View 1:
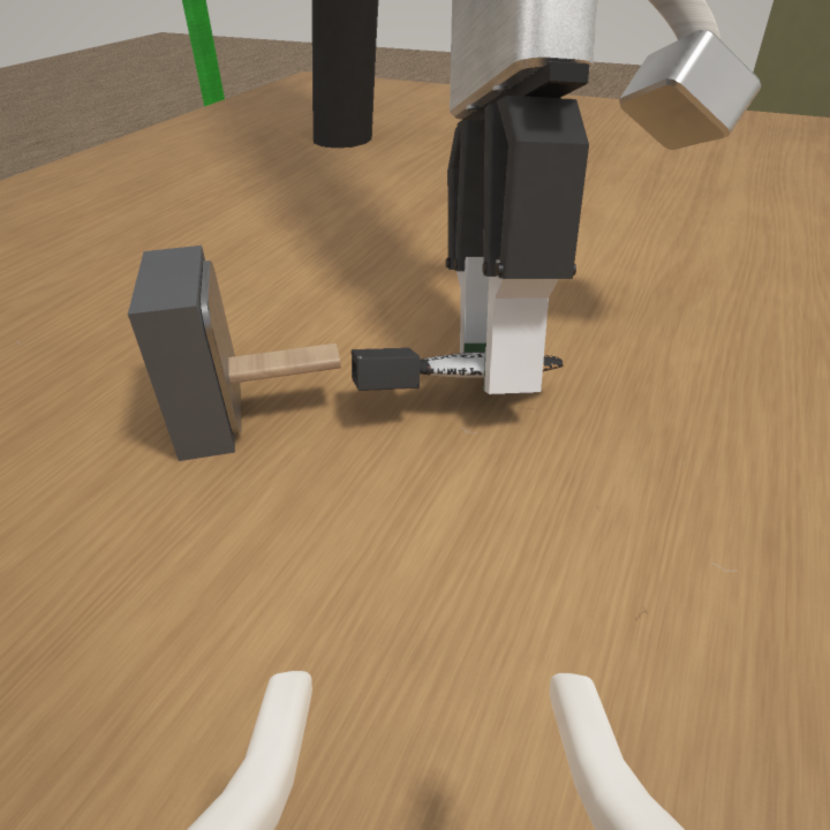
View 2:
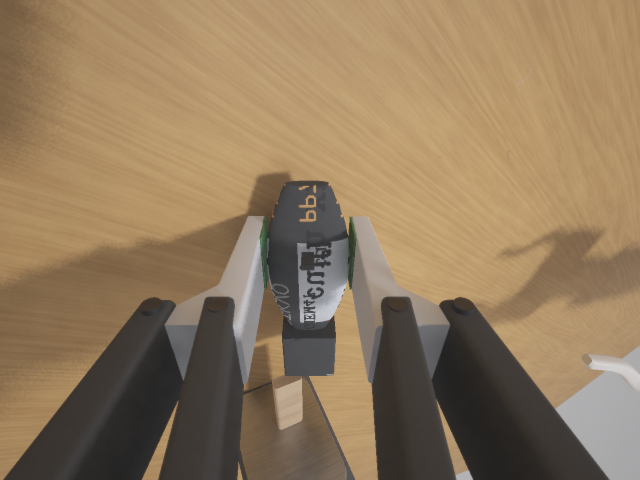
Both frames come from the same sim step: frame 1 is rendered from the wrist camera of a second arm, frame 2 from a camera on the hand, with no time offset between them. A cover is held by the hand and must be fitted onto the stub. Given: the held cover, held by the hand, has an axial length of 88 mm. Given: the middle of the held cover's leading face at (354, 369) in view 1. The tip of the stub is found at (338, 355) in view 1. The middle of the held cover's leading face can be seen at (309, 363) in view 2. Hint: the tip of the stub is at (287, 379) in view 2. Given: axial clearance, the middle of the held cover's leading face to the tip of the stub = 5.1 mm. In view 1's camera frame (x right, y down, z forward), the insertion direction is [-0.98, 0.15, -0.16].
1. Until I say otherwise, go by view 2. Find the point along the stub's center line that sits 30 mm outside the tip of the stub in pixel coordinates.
(284, 340)

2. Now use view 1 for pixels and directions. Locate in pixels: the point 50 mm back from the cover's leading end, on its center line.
(473, 364)

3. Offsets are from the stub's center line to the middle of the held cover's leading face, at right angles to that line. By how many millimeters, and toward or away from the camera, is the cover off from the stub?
9 mm toward the camera.

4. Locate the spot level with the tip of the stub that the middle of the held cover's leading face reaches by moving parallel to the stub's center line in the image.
(342, 371)

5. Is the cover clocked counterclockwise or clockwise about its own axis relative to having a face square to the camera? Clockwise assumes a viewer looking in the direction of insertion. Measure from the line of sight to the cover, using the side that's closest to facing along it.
counterclockwise

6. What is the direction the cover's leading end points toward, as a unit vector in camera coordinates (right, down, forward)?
[-0.98, 0.05, -0.21]

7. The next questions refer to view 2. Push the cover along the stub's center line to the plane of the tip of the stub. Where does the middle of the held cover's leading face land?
(309, 369)

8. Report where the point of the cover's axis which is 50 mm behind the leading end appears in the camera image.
(308, 278)

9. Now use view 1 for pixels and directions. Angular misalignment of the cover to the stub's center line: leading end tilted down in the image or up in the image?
up

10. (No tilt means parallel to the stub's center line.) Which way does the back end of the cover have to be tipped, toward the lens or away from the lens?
Toward the lens

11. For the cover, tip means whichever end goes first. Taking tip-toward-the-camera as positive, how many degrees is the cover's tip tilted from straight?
2.4 degrees

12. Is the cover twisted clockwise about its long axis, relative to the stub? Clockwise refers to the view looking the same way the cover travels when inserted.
yes
